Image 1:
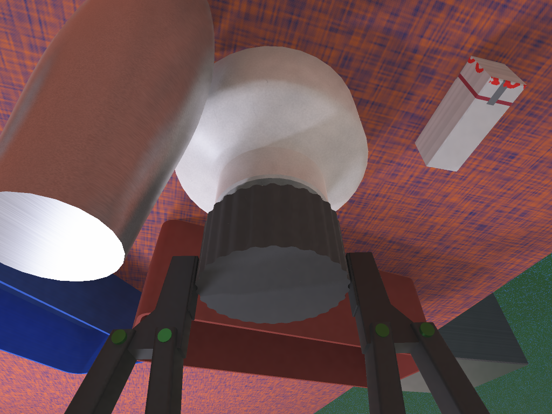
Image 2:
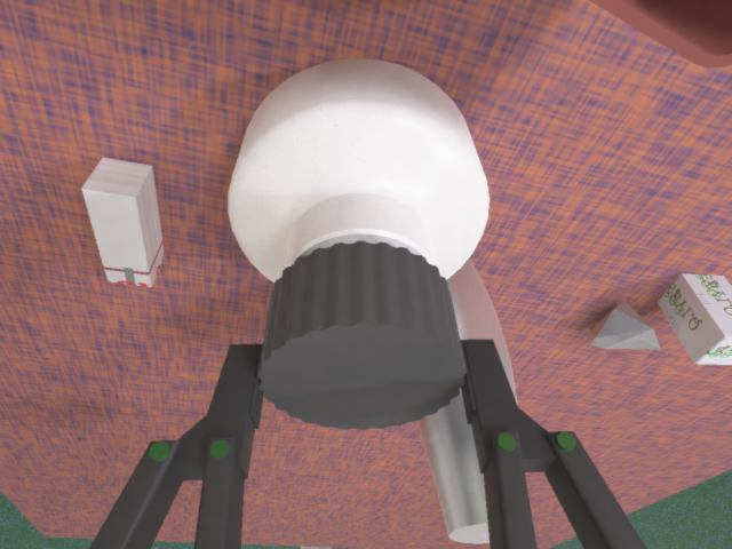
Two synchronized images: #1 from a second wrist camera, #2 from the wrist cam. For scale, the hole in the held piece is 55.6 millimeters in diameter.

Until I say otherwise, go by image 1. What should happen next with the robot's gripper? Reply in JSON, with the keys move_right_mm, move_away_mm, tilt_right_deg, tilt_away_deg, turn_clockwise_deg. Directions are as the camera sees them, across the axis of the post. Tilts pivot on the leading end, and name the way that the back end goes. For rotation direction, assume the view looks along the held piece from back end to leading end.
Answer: {"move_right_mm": -0.1, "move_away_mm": 0.0, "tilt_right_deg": 0, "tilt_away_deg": 0, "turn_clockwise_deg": 0}
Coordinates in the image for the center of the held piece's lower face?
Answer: (272,232)
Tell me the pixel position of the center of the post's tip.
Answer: (271,219)
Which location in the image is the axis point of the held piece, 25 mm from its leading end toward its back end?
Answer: (272,281)
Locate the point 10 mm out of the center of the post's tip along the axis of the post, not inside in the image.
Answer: (272,236)
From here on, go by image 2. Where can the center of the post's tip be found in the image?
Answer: (360,289)
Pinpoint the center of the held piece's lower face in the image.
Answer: (361,306)
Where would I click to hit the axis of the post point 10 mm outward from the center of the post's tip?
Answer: (361,312)
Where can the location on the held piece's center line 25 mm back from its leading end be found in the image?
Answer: (362,371)
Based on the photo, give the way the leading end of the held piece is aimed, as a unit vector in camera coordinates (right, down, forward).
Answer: [-0.03, -0.73, 0.68]
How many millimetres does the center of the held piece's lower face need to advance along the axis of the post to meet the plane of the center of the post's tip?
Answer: 7.7 mm
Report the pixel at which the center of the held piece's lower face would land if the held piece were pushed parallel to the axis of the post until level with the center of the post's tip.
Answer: (360,289)
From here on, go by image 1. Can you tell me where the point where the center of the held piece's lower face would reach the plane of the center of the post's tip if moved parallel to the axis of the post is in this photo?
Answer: (272,219)
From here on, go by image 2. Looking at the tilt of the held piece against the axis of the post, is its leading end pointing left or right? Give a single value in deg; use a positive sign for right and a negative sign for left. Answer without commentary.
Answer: -0.1
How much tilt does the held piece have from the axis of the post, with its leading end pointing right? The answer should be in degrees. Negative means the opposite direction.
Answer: -0.1
